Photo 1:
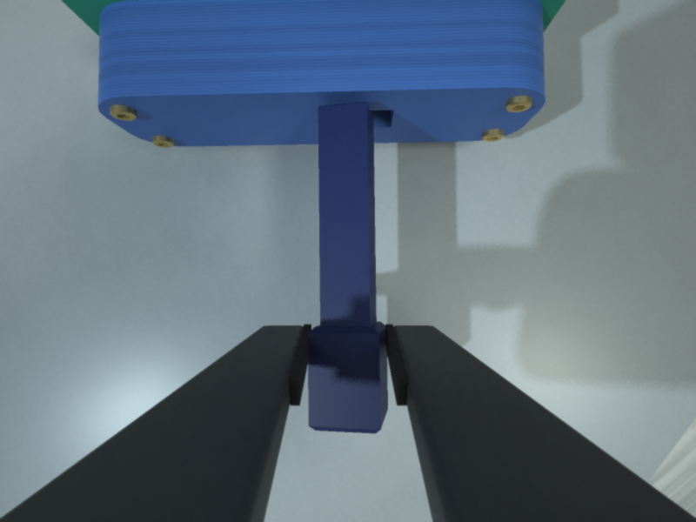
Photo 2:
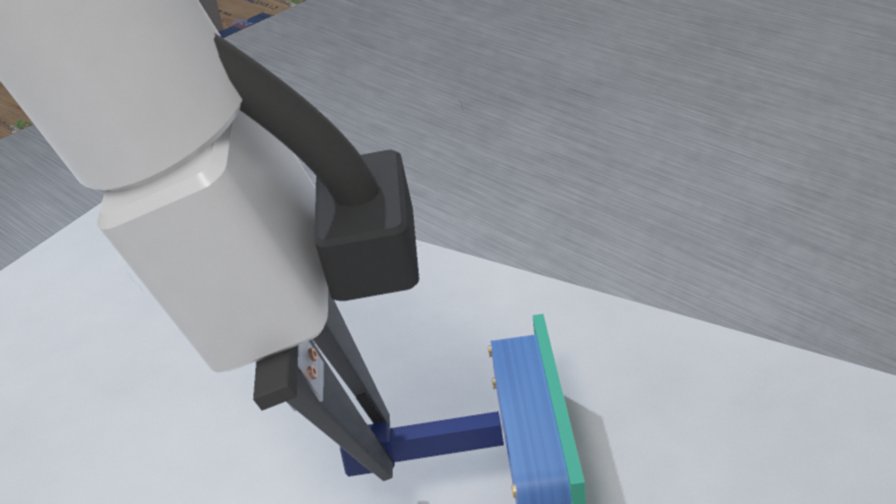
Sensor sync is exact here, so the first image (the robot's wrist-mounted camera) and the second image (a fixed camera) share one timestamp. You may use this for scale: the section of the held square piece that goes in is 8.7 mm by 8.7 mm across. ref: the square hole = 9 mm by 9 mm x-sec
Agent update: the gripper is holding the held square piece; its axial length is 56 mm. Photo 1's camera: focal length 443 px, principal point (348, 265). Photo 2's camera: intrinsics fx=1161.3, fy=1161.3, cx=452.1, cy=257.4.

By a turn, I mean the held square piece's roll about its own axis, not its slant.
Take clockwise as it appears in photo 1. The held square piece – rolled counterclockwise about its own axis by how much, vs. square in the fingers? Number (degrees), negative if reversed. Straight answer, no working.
10.7
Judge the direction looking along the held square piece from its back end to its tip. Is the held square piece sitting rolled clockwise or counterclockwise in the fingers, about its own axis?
counterclockwise
